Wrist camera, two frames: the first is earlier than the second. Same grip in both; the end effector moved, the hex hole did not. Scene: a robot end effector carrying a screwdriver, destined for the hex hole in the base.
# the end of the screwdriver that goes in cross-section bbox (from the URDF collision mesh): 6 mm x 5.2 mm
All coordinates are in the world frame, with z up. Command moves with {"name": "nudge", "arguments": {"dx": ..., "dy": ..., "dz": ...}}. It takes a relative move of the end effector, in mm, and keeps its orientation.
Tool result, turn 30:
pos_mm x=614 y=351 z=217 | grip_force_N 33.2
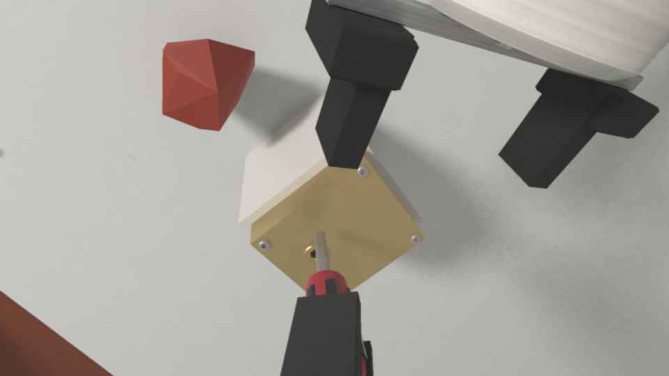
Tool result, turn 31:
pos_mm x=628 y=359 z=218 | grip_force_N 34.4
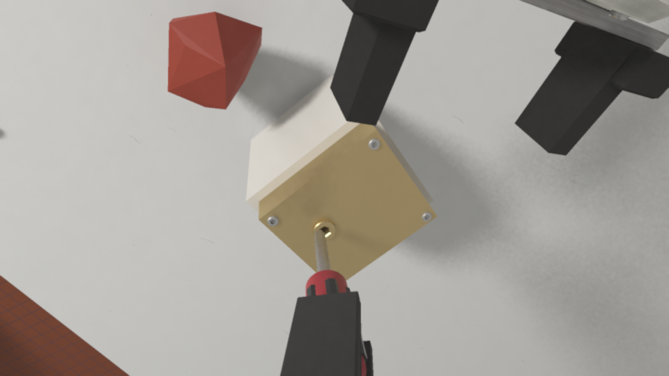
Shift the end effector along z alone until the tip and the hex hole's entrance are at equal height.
{"name": "nudge", "arguments": {"dx": 0, "dy": 0, "dz": -11}}
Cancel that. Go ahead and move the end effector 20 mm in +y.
{"name": "nudge", "arguments": {"dx": 0, "dy": 20, "dz": 0}}
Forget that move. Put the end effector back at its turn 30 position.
{"name": "nudge", "arguments": {"dx": -14, "dy": -8, "dz": -1}}
